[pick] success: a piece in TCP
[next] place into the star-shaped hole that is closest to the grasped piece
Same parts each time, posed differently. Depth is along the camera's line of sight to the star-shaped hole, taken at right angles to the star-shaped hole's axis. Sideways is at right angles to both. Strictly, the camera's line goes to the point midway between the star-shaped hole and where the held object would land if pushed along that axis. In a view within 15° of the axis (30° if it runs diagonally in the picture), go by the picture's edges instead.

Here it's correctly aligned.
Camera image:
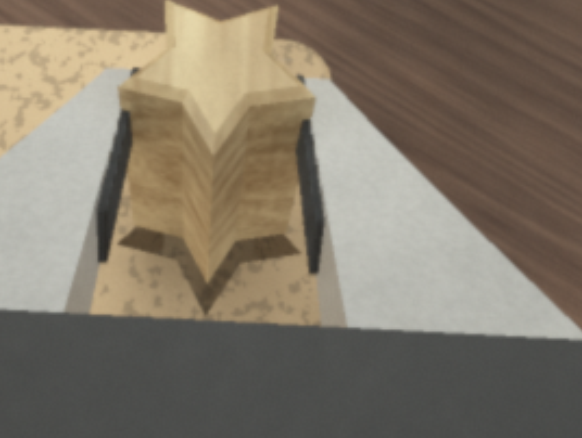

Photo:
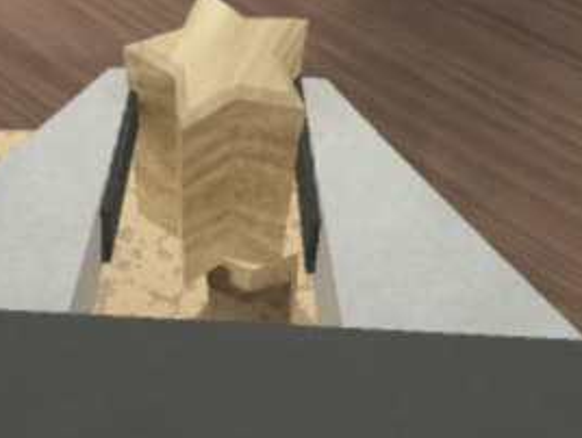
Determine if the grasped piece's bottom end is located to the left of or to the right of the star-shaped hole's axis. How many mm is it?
7.1 mm left

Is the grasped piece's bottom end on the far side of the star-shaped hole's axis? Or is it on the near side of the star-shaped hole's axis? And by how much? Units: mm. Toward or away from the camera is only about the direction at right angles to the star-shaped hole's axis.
2.4 mm to the far side

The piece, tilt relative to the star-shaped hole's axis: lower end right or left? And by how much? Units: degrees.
1.0° right
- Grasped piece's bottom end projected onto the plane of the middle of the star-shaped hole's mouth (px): (212, 296)

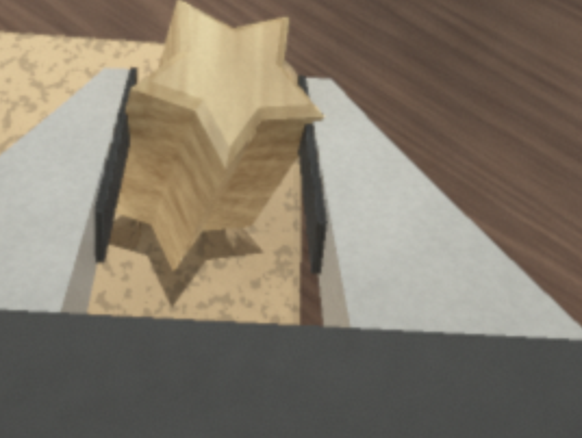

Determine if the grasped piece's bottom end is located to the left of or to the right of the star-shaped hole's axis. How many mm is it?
0.3 mm left

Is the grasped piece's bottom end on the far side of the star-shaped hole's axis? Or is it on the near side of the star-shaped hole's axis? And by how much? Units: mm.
2.2 mm to the near side

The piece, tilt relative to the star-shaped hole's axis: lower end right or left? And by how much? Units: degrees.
9.6° left
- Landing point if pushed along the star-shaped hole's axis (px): (179, 233)

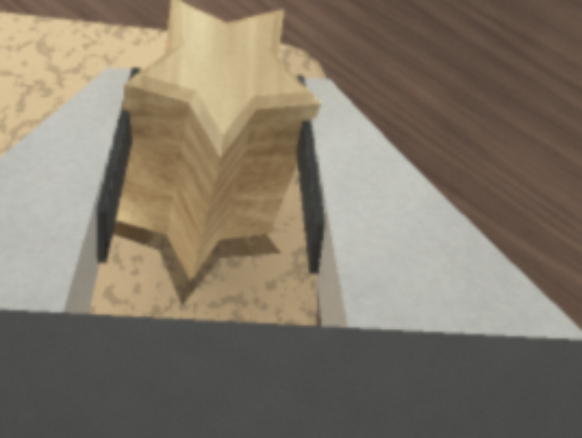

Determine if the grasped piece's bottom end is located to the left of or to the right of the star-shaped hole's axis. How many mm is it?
0.1 mm left

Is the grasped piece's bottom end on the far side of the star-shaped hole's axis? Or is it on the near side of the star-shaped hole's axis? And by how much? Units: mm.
2.0 mm to the near side

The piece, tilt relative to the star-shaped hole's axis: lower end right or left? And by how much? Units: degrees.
4.9° left
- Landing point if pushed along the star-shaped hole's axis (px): (194, 227)

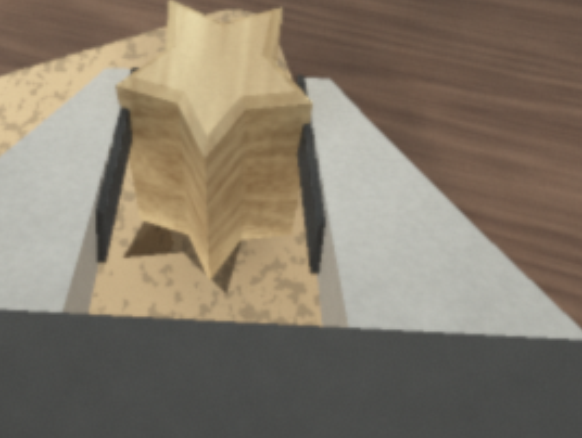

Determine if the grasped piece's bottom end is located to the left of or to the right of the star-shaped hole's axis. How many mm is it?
1.9 mm right

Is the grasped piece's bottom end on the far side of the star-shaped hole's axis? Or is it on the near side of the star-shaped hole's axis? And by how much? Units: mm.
3.1 mm to the near side

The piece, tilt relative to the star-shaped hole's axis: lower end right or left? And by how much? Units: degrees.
8.5° left
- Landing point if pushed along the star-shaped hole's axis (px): (222, 218)

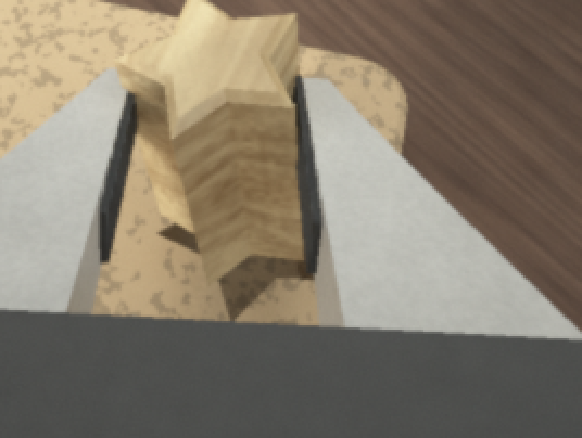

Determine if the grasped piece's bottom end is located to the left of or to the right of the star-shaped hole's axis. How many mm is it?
2.3 mm left

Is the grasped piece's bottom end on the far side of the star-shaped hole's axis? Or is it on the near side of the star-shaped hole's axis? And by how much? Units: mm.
0.1 mm to the far side

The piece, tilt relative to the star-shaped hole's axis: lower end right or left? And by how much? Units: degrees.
8.0° right
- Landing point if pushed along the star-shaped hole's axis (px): (239, 226)

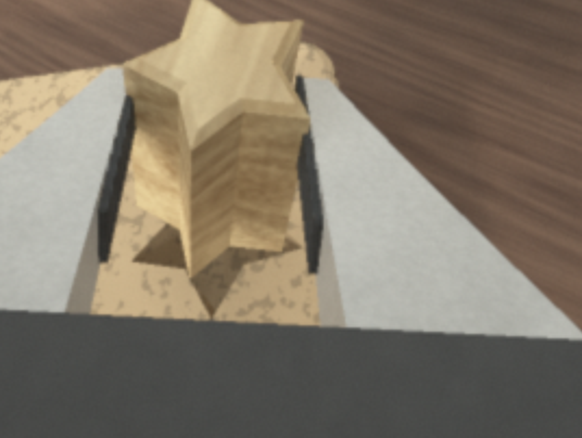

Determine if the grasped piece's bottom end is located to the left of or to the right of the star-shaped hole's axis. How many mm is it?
1.4 mm right

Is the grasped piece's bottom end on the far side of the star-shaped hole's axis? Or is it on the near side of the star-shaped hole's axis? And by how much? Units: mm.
2.3 mm to the near side

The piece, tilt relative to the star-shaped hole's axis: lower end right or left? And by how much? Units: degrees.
14.5° left
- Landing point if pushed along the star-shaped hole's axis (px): (230, 234)

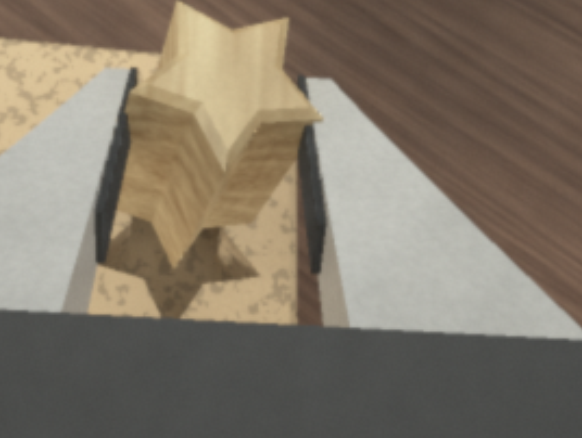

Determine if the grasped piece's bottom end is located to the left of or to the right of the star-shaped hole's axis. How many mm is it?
0.9 mm left

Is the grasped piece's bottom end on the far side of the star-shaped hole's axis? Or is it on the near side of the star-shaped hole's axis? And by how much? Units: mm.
2.3 mm to the far side

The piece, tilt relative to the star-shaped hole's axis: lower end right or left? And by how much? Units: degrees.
5.5° left
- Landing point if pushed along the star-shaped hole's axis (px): (173, 226)
